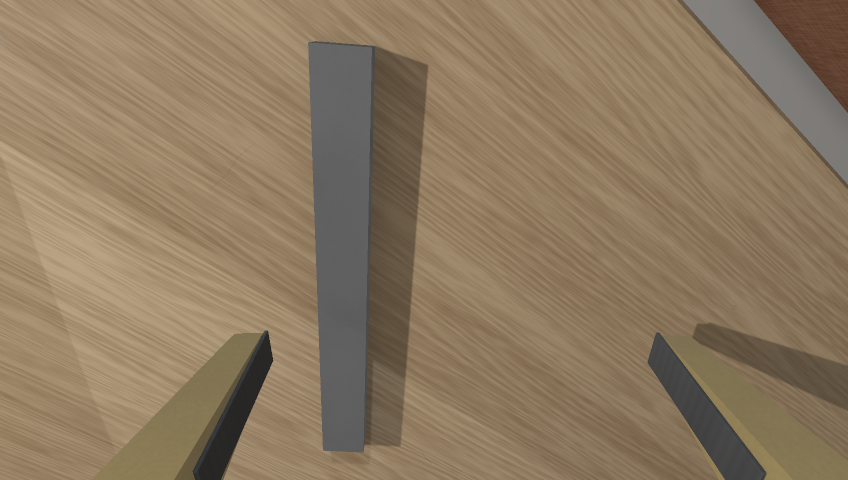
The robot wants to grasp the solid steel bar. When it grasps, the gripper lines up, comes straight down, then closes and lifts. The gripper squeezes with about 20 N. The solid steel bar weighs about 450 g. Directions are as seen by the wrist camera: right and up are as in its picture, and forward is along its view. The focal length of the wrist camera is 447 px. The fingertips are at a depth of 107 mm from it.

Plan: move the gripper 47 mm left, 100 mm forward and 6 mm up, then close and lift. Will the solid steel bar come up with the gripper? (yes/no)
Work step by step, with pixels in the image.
Open fingertips: (243, 281) and (440, 283)
Their height above the table: 7 mm
Way in: clear.
The fingers overlap it by 5 mm from their tips.
Width at the pads: 22 mm
Once gripped, the pads press on it head-on.
Weight: about 450 g
Center of mass: (344, 286), 3 mm horizontally from the middle of where it's gripped
The pads can hold that.
Answer: yes

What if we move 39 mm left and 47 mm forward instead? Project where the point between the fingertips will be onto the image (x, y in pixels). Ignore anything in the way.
(337, 314)

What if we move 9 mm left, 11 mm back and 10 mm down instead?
(423, 405)
